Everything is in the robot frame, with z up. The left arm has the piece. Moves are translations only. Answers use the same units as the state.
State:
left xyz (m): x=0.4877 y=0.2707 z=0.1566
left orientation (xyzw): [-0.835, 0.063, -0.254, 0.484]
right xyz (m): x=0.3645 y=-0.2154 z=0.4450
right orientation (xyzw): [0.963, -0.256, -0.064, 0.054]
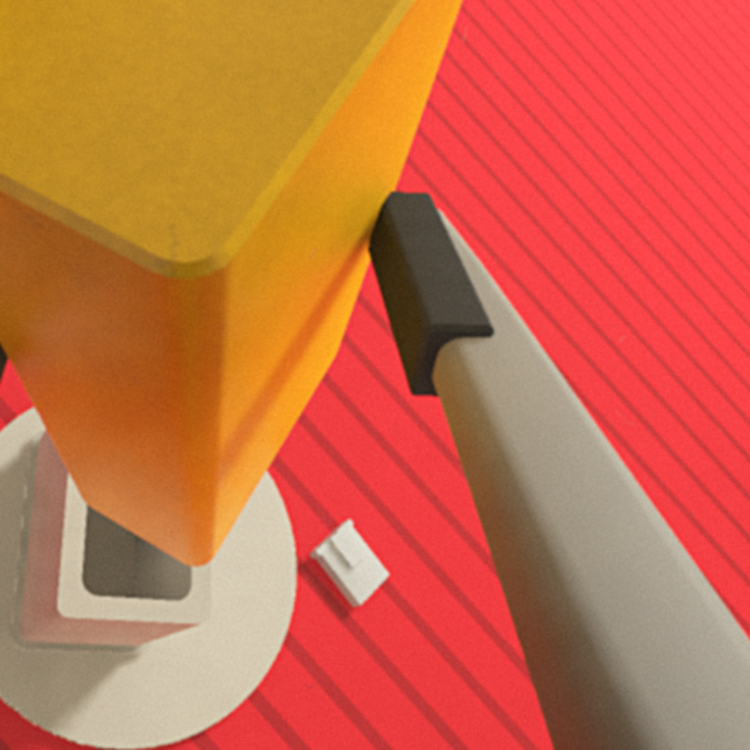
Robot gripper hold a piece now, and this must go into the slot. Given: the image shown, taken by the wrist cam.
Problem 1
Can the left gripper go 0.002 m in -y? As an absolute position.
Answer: x=0.4877 y=0.2687 z=0.1566
